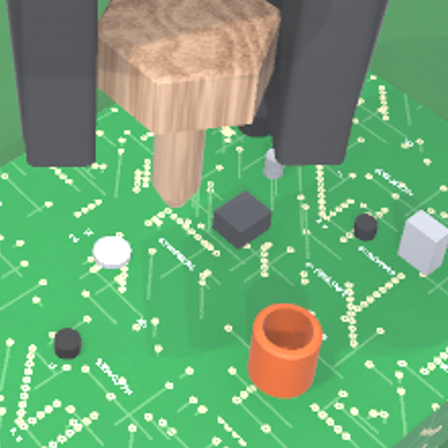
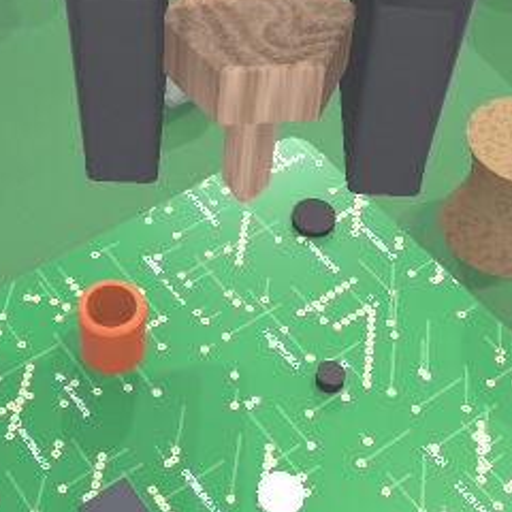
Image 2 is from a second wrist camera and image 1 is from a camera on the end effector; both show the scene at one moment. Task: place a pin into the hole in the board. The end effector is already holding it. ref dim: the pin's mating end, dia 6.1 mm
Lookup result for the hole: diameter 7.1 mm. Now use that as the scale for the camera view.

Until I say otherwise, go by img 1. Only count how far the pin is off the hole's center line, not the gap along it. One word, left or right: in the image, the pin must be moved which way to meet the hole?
right
